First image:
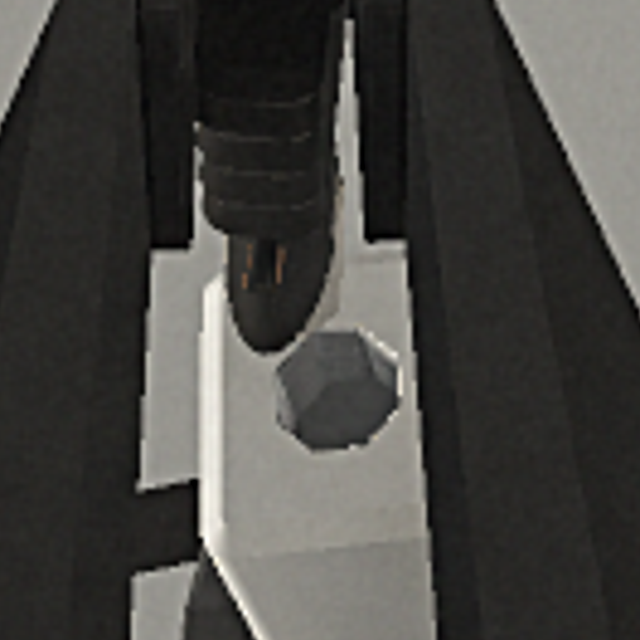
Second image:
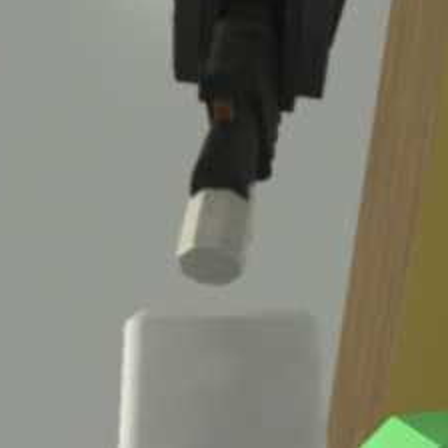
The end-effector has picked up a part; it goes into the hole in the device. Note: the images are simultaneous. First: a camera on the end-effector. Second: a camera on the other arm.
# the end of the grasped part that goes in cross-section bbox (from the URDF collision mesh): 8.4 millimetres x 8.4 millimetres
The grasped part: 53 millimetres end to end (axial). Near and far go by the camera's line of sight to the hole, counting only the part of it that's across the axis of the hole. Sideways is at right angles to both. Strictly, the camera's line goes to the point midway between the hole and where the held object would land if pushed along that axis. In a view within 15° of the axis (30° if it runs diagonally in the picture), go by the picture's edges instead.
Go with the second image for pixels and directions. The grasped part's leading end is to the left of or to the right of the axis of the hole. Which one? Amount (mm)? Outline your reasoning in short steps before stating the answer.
Leading end at (209, 266), hole at (222, 348)
Gap along the axis ≈ 13.0 mm
Pushed straight in, it lands at (208, 356)
Its miss has a component of 14.2 px to the left
Scale that way ≈ 8.1 px/mm
Offset = 14.2 / 8.1 = 1.8 mm
Answer: left, 1.8 mm
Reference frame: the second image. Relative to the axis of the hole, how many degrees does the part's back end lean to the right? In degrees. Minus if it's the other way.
9
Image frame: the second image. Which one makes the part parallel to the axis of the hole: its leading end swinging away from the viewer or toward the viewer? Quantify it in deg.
away, 5°
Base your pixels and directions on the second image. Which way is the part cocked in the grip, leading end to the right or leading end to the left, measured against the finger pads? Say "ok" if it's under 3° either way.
ok
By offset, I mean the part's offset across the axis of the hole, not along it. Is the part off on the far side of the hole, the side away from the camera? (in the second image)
Yes
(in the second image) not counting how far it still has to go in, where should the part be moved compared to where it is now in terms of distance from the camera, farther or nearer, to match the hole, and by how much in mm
nearer, 2.1 mm
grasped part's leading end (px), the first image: (285, 291)
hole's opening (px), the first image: (337, 388)
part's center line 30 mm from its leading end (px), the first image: (277, 40)
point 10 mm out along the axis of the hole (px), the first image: (316, 332)
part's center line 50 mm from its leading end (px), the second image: (263, 6)
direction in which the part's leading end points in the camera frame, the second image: [-0.16, 0.76, -0.63]
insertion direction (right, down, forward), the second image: [0.00, 0.83, -0.56]
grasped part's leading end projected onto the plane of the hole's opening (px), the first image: (314, 365)
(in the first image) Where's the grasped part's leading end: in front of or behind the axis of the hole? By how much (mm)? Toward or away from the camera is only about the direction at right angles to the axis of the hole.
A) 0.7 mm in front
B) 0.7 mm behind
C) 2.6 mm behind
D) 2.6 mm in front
C
